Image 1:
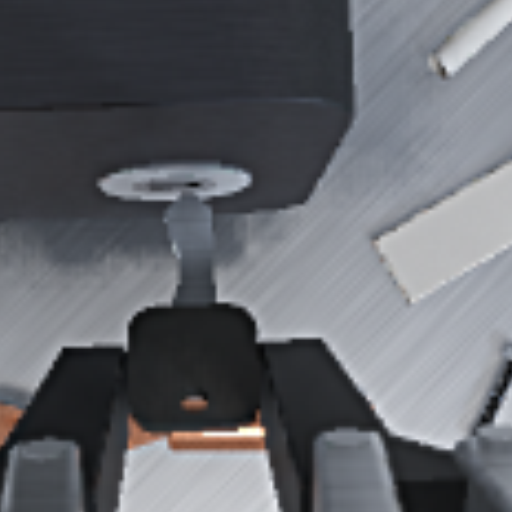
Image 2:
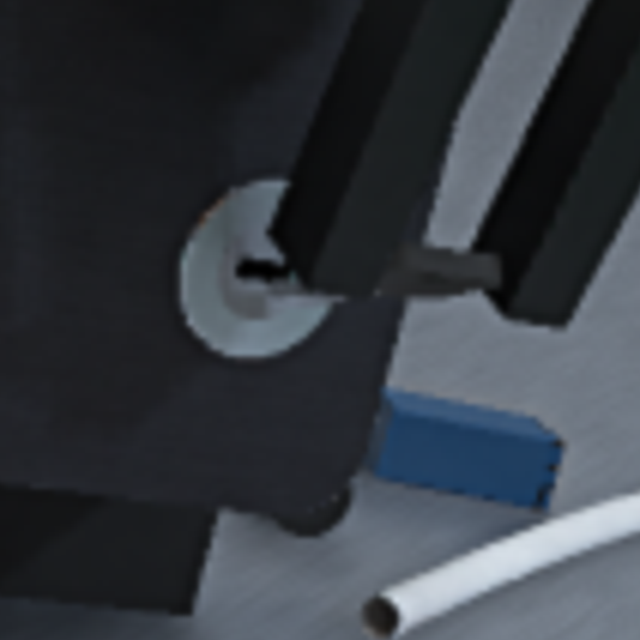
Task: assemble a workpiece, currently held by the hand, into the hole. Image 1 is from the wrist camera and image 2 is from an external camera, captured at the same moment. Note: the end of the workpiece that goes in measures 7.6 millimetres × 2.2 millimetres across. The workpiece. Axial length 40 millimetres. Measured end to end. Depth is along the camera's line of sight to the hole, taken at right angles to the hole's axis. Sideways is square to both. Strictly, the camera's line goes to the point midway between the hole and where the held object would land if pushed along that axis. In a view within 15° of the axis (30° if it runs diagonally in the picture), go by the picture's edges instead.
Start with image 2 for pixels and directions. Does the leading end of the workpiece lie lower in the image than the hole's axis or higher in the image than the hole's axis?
lower
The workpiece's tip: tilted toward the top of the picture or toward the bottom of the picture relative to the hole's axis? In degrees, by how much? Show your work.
Tip at [276, 297]
30 mm back along its center line: [405, 271]
If it were straight, that would be at [390, 366]
The difference has a component of 89.4 px toward the top of the picture
At about 7.98 px/mm, that's 89.4 / 7.98 = 11.2 mm
Its tail end leans asin(11.2 / 30) = 22° that way, so its tip points toward the bottom of the picture
So: down, 22°
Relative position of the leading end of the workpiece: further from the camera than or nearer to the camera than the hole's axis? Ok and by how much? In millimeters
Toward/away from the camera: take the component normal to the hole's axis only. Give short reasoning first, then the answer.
Image 2: tip at [276, 297], hole at [264, 270]
Image 1: tip at [187, 197], hole at [174, 185]
Let g be the gap along the axis, d the offset away from image 2's camera, and s the offset downward in image 2
s ≈ 2.2 mm
In image 2 it looks 3.2 mm out along the axis: 0.55 g + 0.83 d = 3.2
In image 1 it looks 2.0 mm out along the axis: 0.98 g + 0.06 d + 0.19 s = 2.0
Solving: g = 1.4 mm, d = 2.9 mm
So: further, 2.9 mm
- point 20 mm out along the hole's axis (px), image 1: [178, 311]
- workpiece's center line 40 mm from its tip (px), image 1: [195, 428]
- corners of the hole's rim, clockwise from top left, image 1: [148, 184], [201, 182], [201, 186], [149, 188]
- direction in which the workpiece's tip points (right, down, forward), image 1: [-0.02, -0.90, 0.44]
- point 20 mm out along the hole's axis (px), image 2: [339, 315]
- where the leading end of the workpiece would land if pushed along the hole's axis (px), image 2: [271, 294]
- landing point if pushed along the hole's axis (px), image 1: [187, 189]
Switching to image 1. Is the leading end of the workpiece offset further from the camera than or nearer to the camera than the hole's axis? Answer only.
further
